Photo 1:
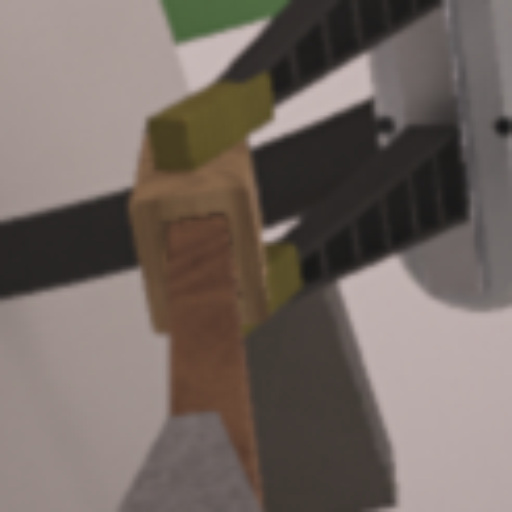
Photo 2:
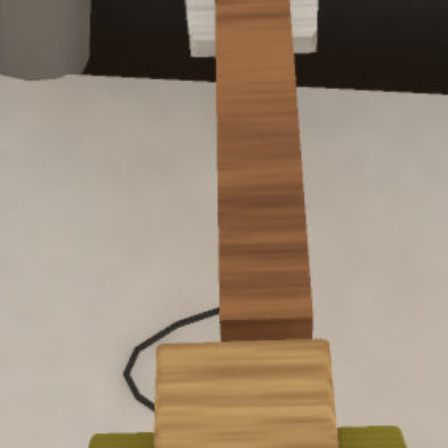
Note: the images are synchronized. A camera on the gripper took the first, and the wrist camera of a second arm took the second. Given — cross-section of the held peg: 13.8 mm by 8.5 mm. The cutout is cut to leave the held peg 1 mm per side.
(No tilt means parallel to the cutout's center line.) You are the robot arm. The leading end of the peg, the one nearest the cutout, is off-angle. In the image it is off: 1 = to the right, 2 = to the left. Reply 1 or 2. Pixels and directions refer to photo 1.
2
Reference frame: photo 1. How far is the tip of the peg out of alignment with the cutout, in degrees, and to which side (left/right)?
2 degrees, left
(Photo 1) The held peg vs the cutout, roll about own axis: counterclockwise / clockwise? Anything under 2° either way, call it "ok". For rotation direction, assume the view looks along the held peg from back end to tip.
ok
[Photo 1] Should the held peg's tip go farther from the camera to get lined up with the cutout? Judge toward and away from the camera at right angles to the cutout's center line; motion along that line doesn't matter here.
Yes
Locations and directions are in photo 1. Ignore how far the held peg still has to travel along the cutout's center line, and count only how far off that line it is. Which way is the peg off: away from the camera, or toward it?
toward
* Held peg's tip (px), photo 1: (204, 260)
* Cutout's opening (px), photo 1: (200, 263)
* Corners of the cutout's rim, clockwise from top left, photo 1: (159, 223), (225, 214), (240, 301), (175, 310)
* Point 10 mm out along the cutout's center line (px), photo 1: (199, 288)
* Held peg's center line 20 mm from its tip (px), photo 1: (207, 315)
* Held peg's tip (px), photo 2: (266, 335)
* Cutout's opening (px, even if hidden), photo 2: (243, 381)
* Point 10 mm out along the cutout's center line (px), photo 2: (242, 327)
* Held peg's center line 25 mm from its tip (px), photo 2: (261, 211)
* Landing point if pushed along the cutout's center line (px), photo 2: (268, 375)
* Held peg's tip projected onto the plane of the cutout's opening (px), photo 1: (204, 242)
